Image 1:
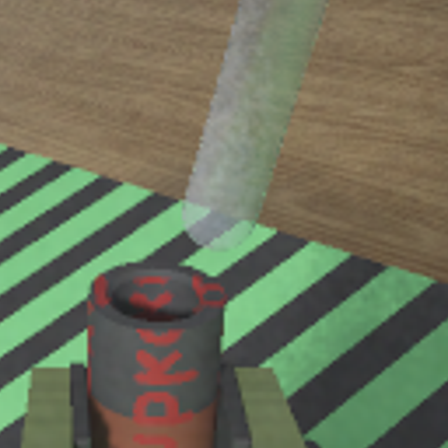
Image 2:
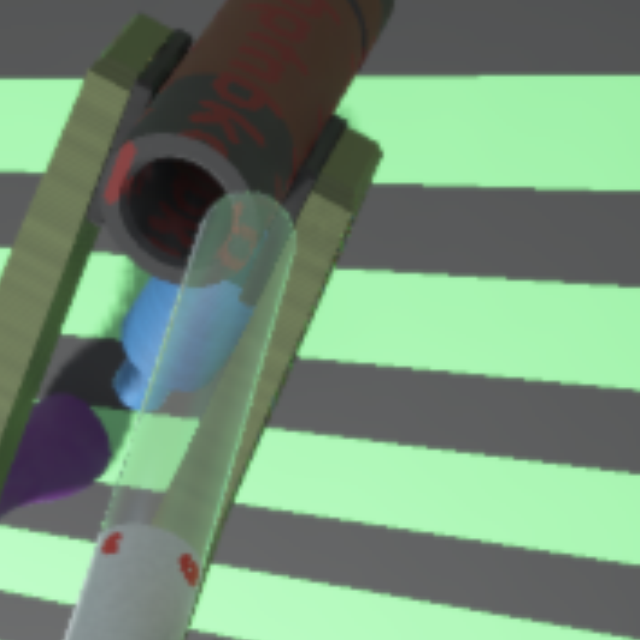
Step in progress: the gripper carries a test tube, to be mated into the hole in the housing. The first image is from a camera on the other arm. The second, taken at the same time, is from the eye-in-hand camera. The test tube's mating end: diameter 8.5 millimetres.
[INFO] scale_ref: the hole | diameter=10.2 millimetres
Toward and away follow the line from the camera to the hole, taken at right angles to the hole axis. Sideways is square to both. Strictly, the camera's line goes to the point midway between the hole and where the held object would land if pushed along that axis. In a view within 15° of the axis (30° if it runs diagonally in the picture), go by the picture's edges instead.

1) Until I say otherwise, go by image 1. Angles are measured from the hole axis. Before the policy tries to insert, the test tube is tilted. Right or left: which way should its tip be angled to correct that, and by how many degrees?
Right, 10 degrees
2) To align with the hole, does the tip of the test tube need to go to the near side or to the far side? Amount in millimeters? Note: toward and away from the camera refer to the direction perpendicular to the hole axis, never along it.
7.3 mm to the near side
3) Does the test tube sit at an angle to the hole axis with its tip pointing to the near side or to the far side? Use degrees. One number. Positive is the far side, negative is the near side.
9
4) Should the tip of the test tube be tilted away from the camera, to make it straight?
No
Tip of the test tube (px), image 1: [211, 241]
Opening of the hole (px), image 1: [156, 294]
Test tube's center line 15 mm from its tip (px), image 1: [243, 136]
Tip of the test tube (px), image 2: [257, 208]
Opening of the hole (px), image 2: [178, 212]
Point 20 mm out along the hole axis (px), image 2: [100, 331]
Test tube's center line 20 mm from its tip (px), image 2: [205, 377]
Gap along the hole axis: 3.1 mm
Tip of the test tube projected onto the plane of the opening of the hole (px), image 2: [267, 191]
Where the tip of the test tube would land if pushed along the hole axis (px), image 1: [209, 265]
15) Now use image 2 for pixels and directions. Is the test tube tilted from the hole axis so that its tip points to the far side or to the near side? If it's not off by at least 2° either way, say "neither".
Near side
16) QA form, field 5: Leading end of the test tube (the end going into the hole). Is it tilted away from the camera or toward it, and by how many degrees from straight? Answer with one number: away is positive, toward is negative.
-9°
